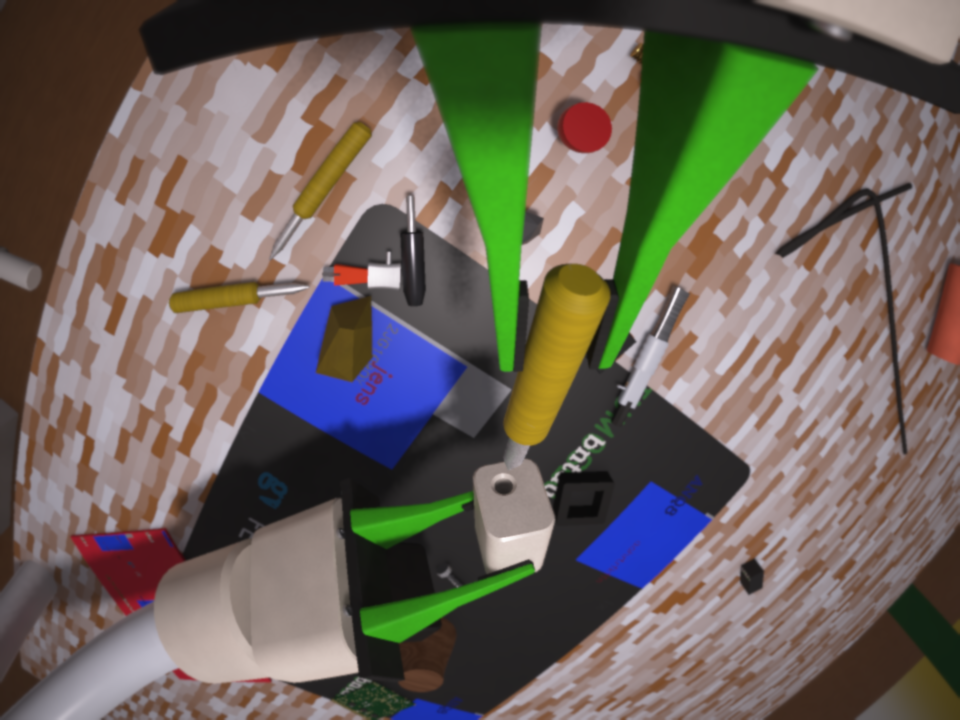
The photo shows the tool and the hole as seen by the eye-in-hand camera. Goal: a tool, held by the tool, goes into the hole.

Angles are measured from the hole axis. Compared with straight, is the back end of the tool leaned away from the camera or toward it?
Toward the camera

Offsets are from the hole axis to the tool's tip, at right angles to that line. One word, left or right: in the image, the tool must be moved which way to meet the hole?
left

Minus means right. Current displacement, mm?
-1 mm

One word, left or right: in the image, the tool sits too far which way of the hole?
right

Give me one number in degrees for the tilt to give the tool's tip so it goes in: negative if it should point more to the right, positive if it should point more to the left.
-7°

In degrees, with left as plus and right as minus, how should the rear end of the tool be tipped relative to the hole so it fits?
+7°

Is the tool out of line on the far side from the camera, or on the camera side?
On the camera side, 9 mm.

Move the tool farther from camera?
Yes
